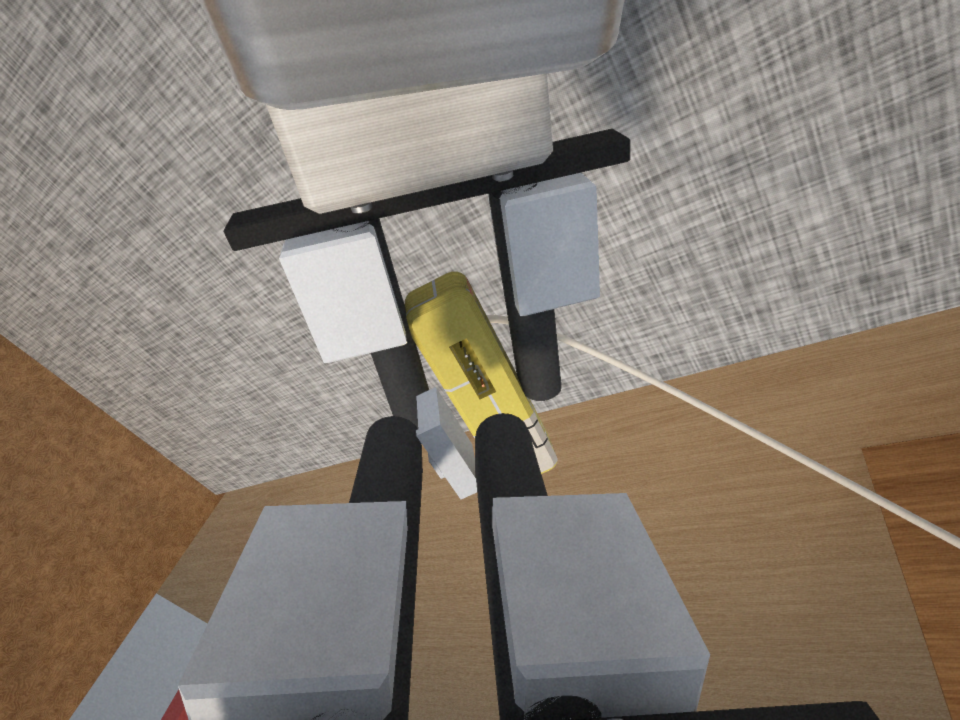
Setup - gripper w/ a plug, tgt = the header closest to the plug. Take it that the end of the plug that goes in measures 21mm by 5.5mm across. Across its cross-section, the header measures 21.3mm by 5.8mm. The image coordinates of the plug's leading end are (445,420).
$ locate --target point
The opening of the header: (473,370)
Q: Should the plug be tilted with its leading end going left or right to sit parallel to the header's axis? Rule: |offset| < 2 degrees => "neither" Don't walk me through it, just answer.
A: neither
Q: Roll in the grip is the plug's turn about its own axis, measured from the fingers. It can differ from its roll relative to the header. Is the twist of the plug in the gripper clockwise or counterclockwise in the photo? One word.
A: counterclockwise
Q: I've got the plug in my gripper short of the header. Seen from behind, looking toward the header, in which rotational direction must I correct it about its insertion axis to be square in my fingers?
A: Clockwise
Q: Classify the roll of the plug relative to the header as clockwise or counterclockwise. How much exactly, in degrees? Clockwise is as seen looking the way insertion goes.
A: 0 degrees
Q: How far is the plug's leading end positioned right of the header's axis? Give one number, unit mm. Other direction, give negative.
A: -10.3
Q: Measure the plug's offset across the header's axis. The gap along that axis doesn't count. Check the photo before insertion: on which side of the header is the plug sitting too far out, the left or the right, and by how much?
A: The left, 10.3 mm
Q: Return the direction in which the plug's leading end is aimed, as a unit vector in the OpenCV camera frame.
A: [-0.14, -0.50, 0.86]
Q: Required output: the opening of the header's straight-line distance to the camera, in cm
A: 16.1 cm
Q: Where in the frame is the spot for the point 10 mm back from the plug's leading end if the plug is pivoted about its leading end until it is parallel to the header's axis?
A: (448,444)
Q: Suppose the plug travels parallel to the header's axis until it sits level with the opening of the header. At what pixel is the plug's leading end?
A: (439,373)
